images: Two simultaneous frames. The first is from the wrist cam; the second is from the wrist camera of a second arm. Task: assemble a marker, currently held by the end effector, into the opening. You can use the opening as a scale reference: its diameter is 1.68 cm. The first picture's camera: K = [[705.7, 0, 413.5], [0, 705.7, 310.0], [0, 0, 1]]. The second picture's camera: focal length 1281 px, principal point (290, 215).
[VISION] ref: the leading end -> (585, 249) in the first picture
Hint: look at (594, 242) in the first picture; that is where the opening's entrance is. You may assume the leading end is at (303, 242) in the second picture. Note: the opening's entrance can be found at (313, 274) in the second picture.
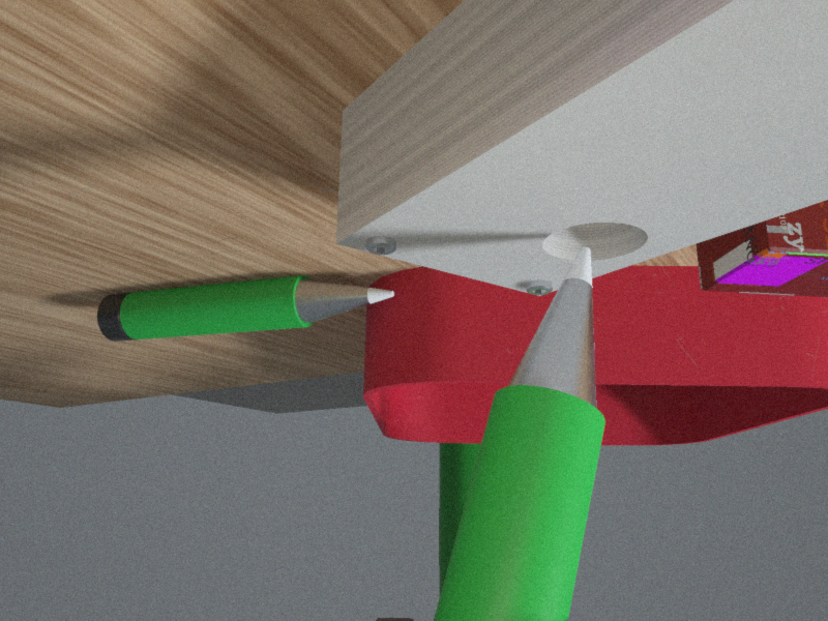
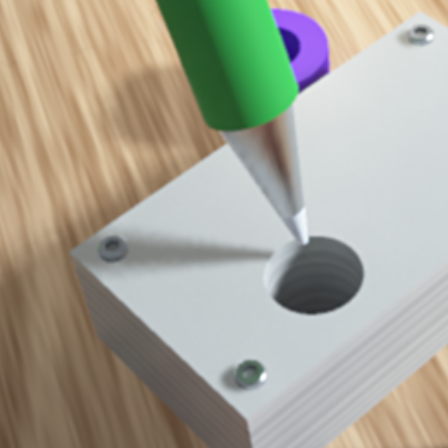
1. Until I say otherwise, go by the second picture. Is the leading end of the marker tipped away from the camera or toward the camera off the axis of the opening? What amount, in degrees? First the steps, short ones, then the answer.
Leading end at (303, 242)
30 mm back along its center line: (246, 91)
If it were straight, that would be at (289, 114)
The difference has a component of 35.8 px away from the camera
At about 4.58 px/mm, that's 35.8 / 4.58 = 7.8 mm
Its tail end leans asin(7.8 / 30) = 15° that way, so its leading end points toward the camera
=> toward, 15°

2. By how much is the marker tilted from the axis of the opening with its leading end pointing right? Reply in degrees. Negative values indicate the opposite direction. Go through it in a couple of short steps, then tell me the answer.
Leading end at (303, 242)
30 mm back along its center line: (246, 91)
If it were straight, that would be at (289, 114)
The difference has a component of 41.3 px left
At about 6.56 px/mm, that's 41.3 / 6.56 = 6.3 mm
Its tail end leans asin(6.3 / 30) = 12° that way, so its leading end points right
=> 12

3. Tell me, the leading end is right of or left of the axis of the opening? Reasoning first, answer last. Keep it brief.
Leading end at (303, 242), opening at (313, 274)
Gap along the axis ≈ 2.9 mm
Pushed straight in, it lands at (304, 253)
Its miss has a component of 7.3 px left
Scale that way ≈ 5.95 px/mm
Offset = 7.3 / 5.95 = 1.2 mm
=> left

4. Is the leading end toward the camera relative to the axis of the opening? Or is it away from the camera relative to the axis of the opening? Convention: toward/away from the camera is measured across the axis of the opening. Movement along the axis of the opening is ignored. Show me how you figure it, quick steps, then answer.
The second picture: leading end at (303, 242), opening at (313, 274)
The first picture: leading end at (585, 249), opening at (594, 242)
Let g be the gap along the axis, d the offset away from the second picture's camera, and s the offset to the right in the second picture
s ≈ -1.2 mm
In the second picture it looks 5.6 mm out along the axis: 0.62 g + 0.79 d = 5.6
In the first picture it looks 1.0 mm out along the axis: 0.93 g - 0.36 d - 0.02 s = 1.0
Solving: g = 2.9 mm, d = 4.8 mm
=> away
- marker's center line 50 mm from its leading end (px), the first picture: (511, 570)
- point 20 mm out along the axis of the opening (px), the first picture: (601, 361)
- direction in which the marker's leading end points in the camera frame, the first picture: [0.29, -0.85, 0.44]
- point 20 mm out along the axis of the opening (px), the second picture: (305, 194)
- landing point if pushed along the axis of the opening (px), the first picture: (584, 232)
